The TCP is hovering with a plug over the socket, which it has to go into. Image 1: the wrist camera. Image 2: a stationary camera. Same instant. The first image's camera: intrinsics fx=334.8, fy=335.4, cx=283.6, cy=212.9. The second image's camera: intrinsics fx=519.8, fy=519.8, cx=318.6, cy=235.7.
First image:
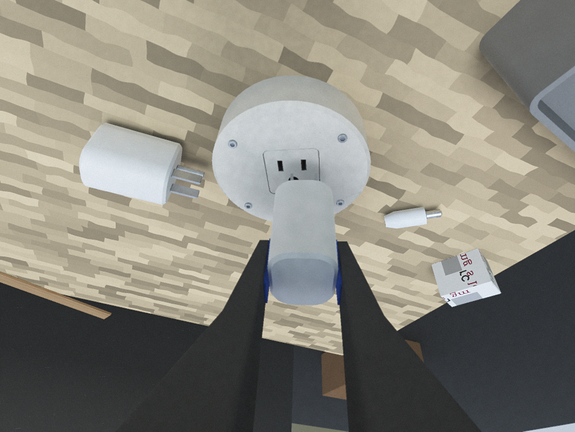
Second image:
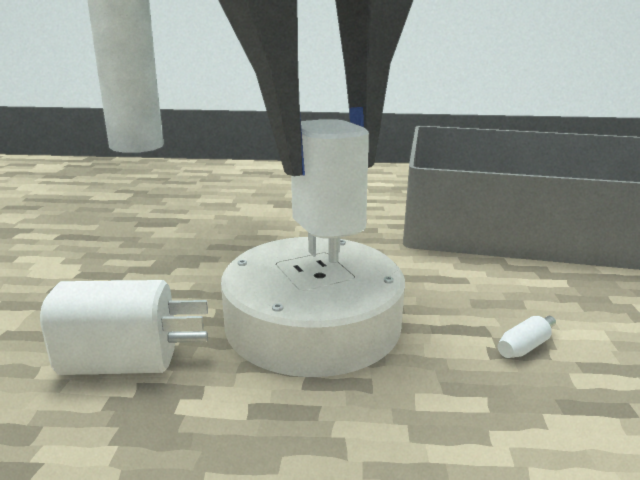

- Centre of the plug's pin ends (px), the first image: (303, 185)
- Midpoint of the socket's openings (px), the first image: (292, 172)
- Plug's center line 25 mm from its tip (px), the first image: (303, 218)
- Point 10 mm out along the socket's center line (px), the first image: (292, 185)
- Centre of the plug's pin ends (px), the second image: (328, 256)
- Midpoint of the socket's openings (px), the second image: (314, 270)
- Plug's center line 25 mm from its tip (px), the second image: (328, 207)
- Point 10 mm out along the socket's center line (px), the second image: (314, 251)
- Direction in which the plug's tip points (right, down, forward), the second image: [0.01, 0.93, 0.37]
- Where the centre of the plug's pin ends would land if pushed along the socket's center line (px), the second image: (328, 270)
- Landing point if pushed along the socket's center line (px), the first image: (304, 176)

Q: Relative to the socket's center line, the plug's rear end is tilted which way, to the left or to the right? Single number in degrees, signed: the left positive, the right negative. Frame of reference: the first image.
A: 0

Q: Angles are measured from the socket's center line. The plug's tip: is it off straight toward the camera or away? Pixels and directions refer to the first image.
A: Away, by 2°.

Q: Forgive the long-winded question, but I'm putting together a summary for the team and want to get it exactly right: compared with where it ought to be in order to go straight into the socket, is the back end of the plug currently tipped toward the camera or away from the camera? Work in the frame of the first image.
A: Toward

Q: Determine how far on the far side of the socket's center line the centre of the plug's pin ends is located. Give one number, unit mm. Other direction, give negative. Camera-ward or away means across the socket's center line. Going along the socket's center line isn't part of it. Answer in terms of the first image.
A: 2

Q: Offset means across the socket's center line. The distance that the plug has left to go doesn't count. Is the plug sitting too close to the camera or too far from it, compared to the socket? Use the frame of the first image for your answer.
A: Too far

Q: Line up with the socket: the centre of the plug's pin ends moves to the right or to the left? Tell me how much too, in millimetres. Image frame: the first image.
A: Left, 6 mm

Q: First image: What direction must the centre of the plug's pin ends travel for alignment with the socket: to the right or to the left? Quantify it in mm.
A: Left, 6 mm
